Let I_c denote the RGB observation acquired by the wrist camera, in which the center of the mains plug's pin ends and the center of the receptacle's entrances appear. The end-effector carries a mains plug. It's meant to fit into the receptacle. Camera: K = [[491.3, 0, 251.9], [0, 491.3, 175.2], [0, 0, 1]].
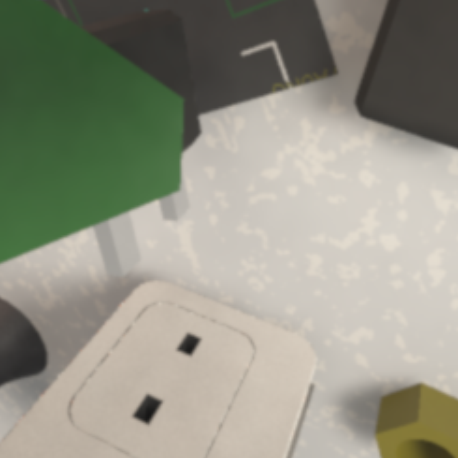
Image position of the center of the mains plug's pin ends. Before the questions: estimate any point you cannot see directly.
(153,239)

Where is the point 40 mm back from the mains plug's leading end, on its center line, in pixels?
(109,58)

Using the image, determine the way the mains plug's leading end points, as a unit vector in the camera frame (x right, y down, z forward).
[0.12, 0.90, 0.41]

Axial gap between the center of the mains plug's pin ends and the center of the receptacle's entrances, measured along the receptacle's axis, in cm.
4.28 cm

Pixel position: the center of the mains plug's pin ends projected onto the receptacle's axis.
(182,249)

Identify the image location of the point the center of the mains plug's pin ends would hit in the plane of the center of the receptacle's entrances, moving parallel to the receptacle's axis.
(145,364)

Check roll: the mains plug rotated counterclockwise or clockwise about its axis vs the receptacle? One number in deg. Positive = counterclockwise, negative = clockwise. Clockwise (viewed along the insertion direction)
0

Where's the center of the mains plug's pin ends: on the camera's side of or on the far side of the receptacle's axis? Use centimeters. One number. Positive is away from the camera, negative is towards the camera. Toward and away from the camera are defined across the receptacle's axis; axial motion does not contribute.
0.28

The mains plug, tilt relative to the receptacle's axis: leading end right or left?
right

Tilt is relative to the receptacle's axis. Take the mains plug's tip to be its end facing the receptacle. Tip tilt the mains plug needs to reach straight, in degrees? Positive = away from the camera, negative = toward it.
+9°

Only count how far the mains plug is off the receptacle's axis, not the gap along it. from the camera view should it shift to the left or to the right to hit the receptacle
to the right
